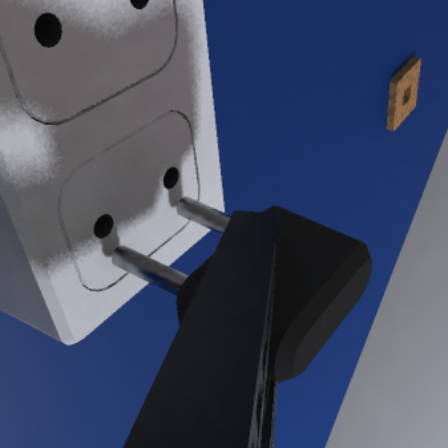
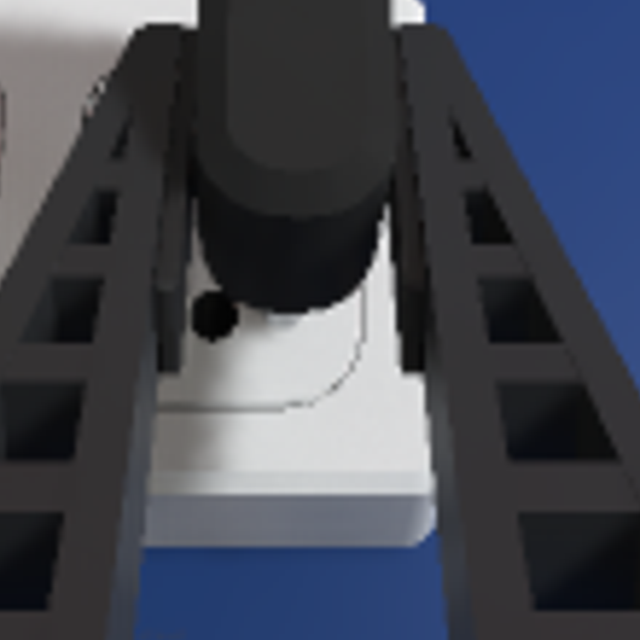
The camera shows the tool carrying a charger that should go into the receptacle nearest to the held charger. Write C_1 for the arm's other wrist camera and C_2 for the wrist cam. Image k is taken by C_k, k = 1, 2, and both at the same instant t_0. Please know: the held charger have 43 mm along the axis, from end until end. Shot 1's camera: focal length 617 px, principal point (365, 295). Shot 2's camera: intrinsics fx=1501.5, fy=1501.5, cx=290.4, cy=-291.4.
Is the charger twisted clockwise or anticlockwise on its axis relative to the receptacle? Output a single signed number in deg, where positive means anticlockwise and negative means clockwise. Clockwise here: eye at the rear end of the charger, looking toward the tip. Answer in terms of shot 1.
0
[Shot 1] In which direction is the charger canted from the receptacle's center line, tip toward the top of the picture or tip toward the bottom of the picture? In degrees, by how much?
Up, 1°
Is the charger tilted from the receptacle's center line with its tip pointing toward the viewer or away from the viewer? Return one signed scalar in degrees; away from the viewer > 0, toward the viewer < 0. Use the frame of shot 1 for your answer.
-1
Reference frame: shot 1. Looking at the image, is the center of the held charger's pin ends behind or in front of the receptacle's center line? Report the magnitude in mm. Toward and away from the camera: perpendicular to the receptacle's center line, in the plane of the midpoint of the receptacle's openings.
Behind, 5 mm
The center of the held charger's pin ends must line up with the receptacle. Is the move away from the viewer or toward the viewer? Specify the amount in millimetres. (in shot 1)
Toward, 5 mm
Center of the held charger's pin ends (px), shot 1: (151, 228)
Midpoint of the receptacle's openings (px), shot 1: (139, 201)
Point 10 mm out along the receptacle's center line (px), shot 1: (179, 218)
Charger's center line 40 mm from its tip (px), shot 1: (319, 306)
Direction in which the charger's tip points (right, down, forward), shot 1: [-0.88, -0.39, 0.26]
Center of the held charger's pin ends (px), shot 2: (282, 208)
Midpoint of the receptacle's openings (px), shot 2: (216, 217)
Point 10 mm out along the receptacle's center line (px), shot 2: (212, 176)
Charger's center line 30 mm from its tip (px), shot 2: (291, 67)
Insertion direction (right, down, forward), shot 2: [0.00, 0.65, 0.76]
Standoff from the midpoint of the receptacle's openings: 1 mm
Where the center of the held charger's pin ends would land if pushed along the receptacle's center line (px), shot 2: (282, 214)
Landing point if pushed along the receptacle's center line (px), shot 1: (145, 226)
